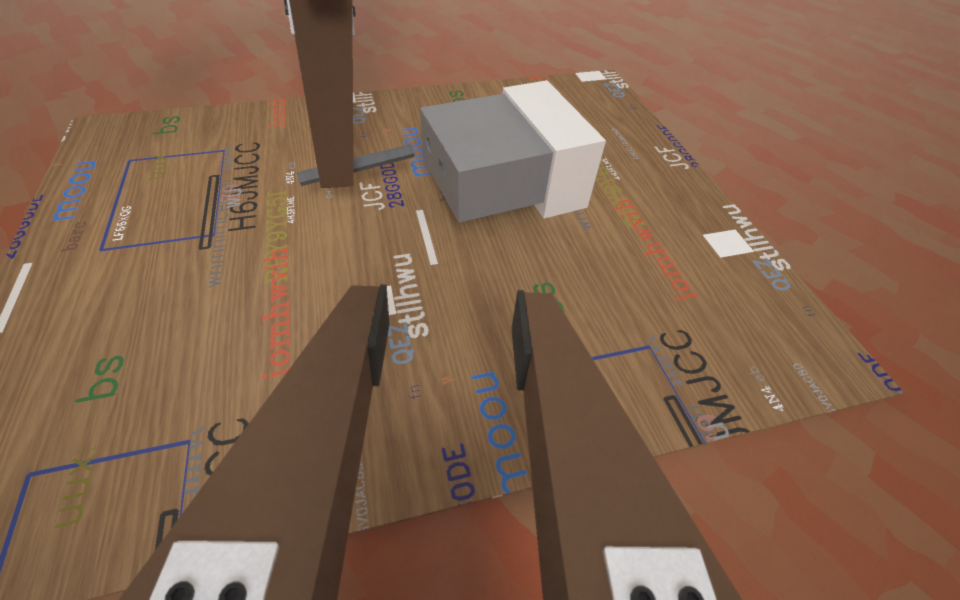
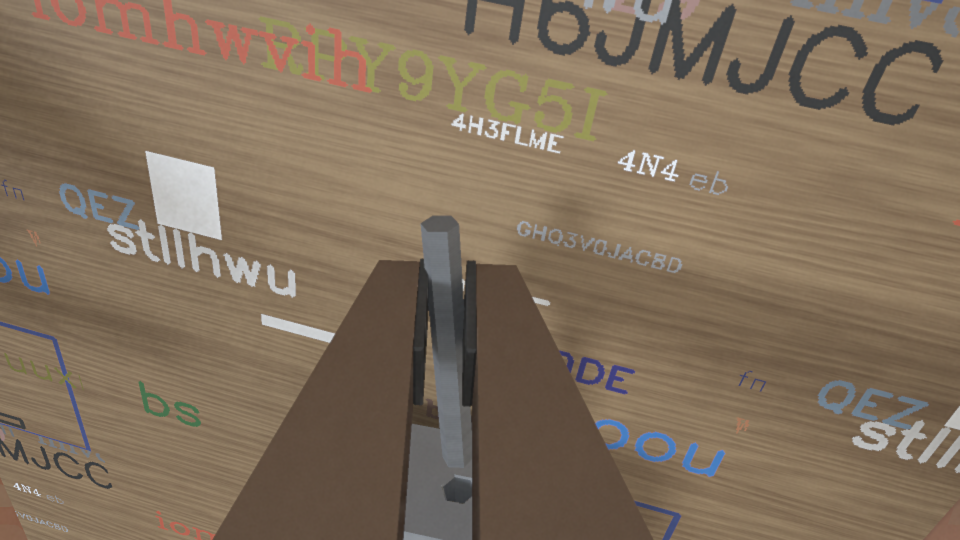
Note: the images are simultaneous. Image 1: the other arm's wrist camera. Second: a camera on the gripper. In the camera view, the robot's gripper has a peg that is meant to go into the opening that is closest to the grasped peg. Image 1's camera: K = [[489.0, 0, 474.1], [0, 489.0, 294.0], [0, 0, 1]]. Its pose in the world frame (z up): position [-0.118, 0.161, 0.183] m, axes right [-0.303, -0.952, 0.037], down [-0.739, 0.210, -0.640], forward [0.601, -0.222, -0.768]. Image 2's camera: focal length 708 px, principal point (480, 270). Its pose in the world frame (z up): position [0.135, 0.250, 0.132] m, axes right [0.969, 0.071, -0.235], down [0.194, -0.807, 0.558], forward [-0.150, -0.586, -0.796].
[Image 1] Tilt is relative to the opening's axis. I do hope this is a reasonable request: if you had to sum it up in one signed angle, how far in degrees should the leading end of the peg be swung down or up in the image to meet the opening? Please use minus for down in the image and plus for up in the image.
-3°
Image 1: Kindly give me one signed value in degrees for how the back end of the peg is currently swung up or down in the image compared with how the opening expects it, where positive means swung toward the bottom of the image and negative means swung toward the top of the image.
+3°
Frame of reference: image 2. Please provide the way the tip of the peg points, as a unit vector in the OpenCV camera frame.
[0.04, 0.84, 0.54]
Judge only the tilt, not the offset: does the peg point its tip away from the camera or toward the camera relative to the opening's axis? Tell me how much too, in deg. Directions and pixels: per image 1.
1° away
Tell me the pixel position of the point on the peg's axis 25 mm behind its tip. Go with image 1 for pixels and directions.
(368, 161)
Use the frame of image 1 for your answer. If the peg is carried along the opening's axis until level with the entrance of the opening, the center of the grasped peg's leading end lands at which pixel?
(429, 147)
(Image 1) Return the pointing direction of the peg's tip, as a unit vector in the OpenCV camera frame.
[0.91, -0.32, 0.27]
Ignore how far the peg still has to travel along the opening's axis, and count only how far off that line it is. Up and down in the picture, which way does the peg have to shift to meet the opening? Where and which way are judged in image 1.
Up
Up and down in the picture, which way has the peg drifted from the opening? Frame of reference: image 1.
Down
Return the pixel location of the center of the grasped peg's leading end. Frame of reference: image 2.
(457, 457)
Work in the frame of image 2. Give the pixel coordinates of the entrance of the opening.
(458, 489)
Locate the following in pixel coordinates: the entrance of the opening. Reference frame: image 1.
(428, 144)
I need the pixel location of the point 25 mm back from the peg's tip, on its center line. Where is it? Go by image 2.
(451, 375)
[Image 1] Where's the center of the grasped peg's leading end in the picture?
(412, 150)
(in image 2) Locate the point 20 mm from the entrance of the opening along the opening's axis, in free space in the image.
(457, 431)
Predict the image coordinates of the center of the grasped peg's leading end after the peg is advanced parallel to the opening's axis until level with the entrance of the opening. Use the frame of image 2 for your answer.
(458, 483)
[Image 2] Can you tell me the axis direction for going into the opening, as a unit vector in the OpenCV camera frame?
[0.00, 0.82, 0.57]
